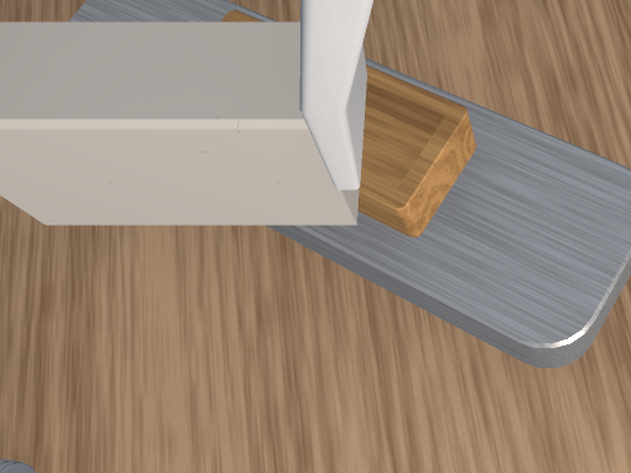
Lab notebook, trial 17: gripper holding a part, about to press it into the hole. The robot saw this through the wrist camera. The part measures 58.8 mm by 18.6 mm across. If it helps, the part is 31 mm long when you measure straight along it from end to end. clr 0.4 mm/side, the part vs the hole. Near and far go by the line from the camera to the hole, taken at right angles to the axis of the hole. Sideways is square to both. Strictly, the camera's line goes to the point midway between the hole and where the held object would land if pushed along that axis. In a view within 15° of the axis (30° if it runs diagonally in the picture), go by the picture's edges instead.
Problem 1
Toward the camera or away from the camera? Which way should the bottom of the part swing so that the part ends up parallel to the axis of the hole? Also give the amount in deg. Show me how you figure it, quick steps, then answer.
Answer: If it were straight, the part would be seen about 44° from end-on
It's seen about 38° from end-on
Its back end leans 44 - 38 = 6° toward the camera, so its bottom points away from the camera
Answer: 6 deg toward
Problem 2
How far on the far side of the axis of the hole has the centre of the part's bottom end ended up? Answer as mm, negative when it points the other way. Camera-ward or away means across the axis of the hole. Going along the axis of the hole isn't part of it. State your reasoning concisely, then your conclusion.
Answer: Bottom at (209, 183), hole at (309, 101)
Gap along the axis ≈ 10.4 mm
Pushed straight in, it lands at (237, 210)
Its miss has a component of 44.5 px toward the camera
Scale that way ≈ 3.78 px/mm
Offset = 44.5 / 3.78 = 11.8 mm
Answer: -11.8
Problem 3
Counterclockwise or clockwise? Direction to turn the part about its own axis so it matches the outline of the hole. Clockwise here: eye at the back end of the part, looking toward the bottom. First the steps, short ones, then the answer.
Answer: Across its bottom, its midline runs from (63, 183) to (355, 183)
Matched to the hole, that would run from (96, 120) to (330, 252)
So it's rolled about 30° counterclockwise
Answer: clockwise
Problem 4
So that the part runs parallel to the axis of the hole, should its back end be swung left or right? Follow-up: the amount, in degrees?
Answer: 5 deg left
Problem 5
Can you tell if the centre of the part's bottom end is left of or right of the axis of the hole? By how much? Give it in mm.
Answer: 26.7 mm left
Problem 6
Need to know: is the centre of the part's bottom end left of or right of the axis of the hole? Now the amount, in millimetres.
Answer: 26.7 mm left
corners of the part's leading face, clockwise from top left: (71, 146), (358, 146), (353, 222), (55, 222)
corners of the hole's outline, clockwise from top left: (233, 24), (445, 115), (396, 189), (184, 88)
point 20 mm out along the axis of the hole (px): (266, 31)
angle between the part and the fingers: 0 deg
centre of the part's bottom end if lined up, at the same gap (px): (288, 67)
